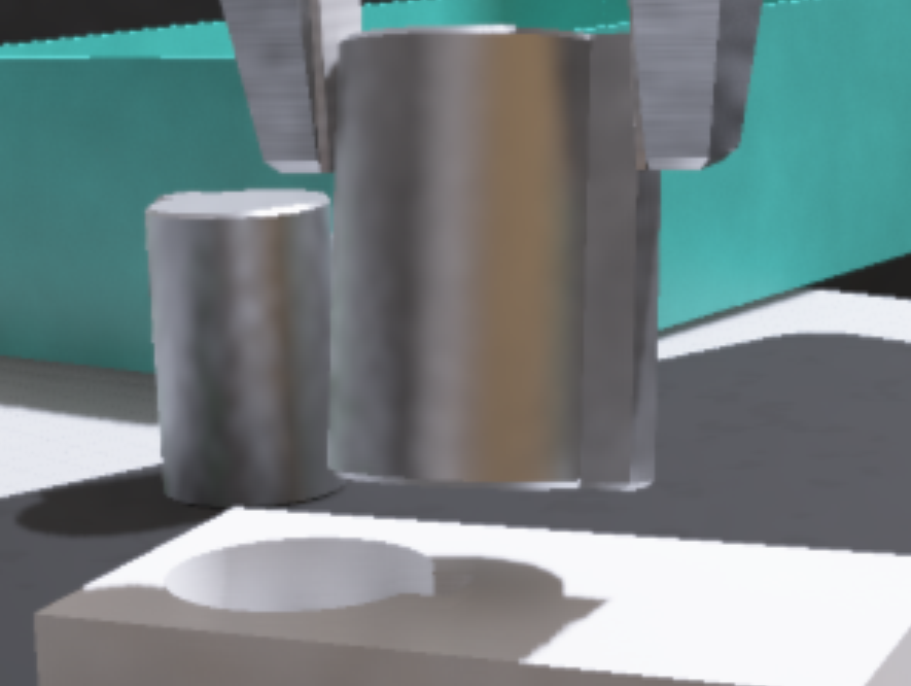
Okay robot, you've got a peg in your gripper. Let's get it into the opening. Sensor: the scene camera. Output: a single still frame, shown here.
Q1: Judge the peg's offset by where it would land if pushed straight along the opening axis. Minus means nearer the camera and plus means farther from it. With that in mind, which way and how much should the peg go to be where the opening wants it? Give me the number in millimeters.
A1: +7.5 mm

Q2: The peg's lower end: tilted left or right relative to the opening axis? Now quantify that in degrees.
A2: left, 5 degrees

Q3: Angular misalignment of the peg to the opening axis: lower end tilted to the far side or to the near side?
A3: near side

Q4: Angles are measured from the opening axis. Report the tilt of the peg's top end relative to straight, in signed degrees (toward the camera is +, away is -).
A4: -9°

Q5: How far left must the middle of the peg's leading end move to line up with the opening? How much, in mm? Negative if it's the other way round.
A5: 20.3

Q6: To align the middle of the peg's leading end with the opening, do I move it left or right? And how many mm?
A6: left, 20.3 mm
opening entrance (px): (298, 572)
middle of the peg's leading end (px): (465, 478)
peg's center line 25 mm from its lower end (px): (470, 263)
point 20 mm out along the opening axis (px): (289, 409)
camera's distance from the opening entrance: 29.3 cm
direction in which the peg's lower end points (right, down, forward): [-0.03, 1.00, -0.02]
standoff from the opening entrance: 12.4 mm
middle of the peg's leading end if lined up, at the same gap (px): (292, 471)
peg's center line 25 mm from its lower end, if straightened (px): (455, 265)
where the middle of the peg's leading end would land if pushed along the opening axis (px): (470, 581)
